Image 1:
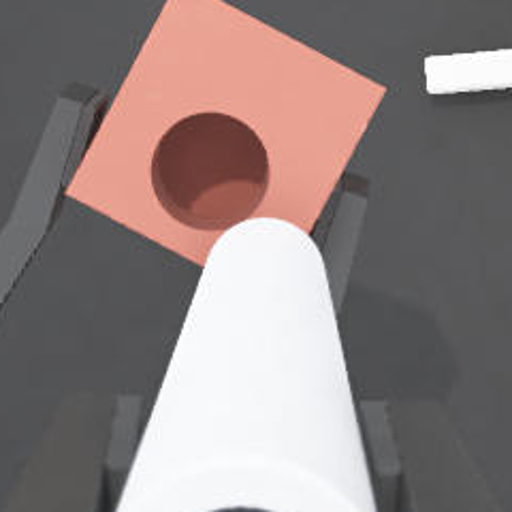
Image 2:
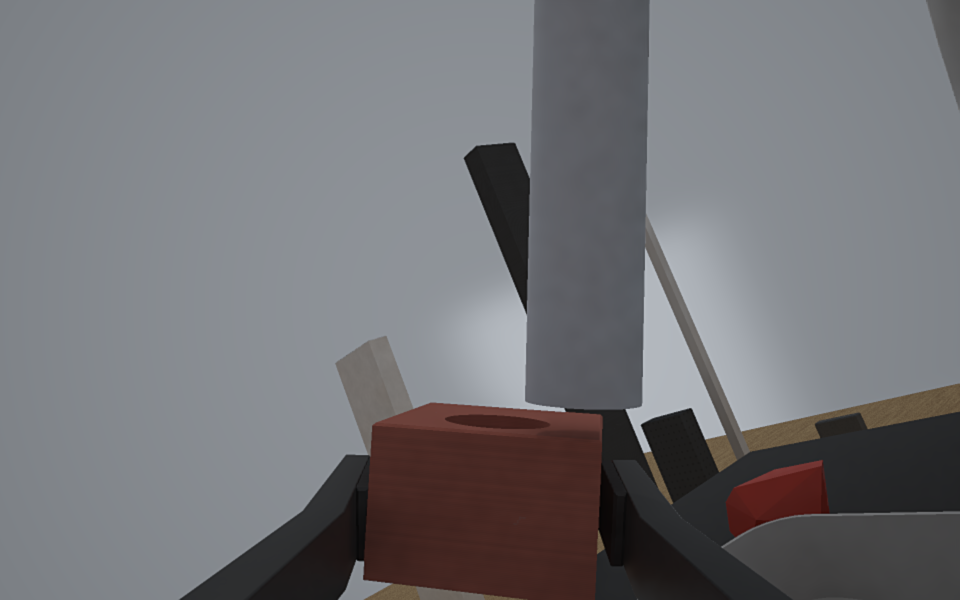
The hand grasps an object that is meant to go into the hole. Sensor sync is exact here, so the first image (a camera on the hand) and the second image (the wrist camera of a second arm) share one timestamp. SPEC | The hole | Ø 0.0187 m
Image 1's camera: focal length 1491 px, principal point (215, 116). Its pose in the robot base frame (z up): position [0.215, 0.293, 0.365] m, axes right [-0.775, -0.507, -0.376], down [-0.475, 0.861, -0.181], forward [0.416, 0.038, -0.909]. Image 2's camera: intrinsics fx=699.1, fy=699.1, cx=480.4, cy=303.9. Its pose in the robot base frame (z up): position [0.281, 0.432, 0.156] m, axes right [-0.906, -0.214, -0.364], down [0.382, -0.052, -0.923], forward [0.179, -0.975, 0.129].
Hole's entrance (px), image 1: (210, 171)
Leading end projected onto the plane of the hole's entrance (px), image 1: (264, 272)
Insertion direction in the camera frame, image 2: [-0.05, 1.00, -0.04]
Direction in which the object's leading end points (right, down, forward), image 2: [-0.03, 1.00, -0.03]
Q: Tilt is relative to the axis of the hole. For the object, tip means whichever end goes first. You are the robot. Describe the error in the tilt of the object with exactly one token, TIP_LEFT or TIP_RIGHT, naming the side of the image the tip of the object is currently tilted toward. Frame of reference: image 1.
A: TIP_RIGHT
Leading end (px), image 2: (582, 402)
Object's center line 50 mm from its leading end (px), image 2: (589, 90)
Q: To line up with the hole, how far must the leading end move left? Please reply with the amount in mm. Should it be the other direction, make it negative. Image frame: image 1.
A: 8.5
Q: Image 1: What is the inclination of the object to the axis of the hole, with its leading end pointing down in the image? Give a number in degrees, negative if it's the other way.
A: -0.2
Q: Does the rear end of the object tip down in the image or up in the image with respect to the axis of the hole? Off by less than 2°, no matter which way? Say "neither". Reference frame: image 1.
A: neither
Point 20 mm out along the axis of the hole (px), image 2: (503, 308)
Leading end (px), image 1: (265, 277)
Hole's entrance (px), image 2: (497, 421)
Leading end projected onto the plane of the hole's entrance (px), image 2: (581, 435)
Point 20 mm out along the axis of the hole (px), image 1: (207, 182)
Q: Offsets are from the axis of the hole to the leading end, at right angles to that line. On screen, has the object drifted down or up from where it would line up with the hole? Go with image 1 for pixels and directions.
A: Down
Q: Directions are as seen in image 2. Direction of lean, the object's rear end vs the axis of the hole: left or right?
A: Left
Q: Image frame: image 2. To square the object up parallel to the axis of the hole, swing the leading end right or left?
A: Left
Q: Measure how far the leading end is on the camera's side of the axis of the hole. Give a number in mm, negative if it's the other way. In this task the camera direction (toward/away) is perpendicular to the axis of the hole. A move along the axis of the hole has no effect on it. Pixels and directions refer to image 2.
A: 11.3
